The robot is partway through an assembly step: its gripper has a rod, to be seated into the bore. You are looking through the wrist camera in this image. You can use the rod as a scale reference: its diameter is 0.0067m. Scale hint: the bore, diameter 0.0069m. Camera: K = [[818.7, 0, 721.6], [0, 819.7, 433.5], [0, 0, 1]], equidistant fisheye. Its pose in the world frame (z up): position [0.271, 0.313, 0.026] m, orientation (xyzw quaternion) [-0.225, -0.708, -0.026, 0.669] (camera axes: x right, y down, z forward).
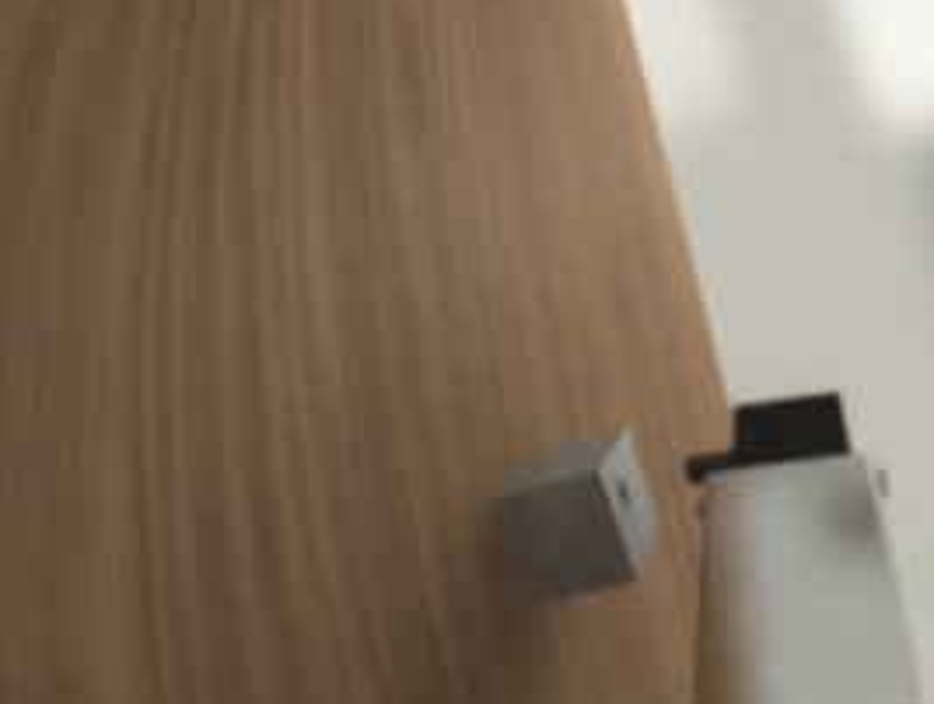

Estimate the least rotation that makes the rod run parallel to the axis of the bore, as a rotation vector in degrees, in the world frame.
[7, -3, 0]
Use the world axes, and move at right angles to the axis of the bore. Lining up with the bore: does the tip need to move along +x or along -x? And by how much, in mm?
18.6 mm +x
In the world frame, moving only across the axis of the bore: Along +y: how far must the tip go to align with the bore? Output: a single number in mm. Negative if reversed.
-5.9
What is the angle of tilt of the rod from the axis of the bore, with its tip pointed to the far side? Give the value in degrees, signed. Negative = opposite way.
0
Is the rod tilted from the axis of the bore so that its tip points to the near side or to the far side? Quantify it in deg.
0°
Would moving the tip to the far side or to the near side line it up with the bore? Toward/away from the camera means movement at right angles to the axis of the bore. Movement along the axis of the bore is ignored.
near side
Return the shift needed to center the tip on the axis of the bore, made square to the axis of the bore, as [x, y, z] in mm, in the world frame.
[18.6, -5.9, 0.0]
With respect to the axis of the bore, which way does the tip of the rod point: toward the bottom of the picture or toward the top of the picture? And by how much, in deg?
8° up
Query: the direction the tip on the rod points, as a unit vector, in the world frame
[-0.05, -0.13, -0.99]
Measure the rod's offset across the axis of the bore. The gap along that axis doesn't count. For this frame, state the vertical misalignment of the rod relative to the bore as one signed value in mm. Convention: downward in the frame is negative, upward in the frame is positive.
+1.5 mm
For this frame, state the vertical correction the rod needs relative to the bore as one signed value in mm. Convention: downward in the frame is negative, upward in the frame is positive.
-1.5 mm
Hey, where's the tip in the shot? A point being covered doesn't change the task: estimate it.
x=686, y=471
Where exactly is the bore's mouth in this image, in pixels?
x=623, y=495
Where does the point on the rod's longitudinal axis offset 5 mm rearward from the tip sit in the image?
x=708, y=468
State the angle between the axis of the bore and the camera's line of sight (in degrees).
76
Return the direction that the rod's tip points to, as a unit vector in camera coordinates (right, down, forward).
[-0.99, 0.13, 0.11]
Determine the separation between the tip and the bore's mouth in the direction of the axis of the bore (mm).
10.5
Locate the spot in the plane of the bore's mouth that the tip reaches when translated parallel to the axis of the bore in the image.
x=641, y=483
